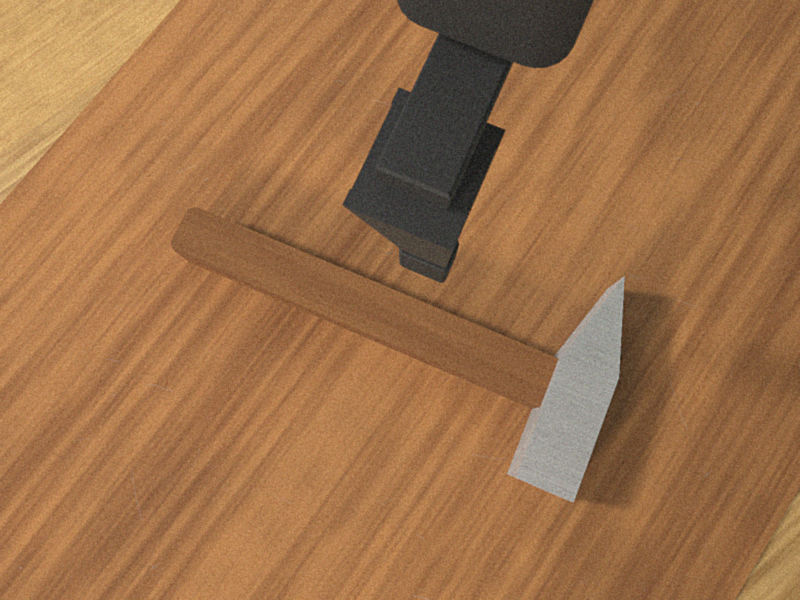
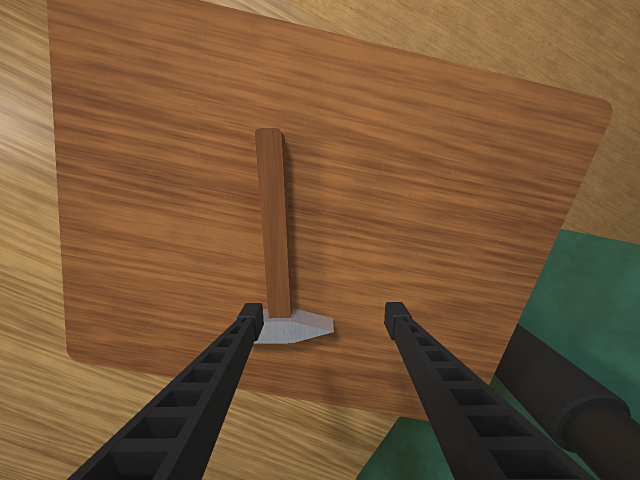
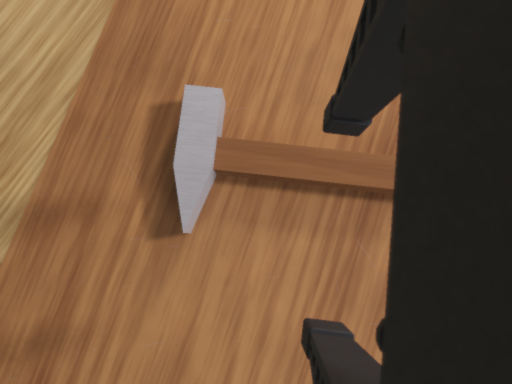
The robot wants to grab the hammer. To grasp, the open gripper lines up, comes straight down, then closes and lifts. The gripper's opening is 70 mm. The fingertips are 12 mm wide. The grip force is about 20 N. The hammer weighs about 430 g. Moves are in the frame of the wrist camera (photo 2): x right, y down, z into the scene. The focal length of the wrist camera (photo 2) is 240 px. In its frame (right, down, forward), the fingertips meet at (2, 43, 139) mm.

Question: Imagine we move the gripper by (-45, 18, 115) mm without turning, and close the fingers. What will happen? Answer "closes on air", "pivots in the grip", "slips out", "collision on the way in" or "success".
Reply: success
